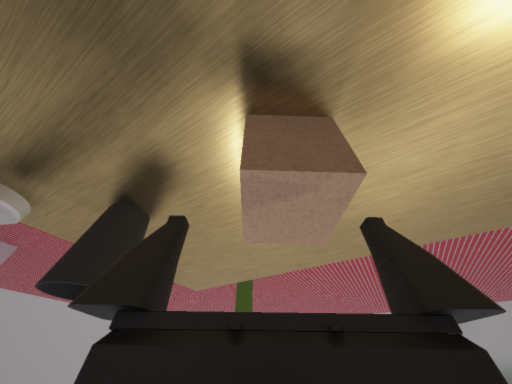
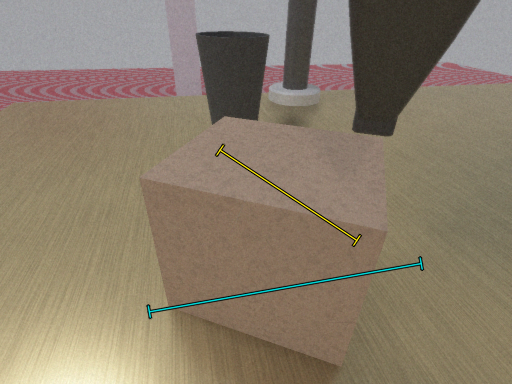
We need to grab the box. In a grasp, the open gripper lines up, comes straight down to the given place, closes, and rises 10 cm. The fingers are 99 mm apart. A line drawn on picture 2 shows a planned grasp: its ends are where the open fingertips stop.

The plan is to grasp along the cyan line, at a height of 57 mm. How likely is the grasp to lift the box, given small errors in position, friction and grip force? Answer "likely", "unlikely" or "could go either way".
unlikely
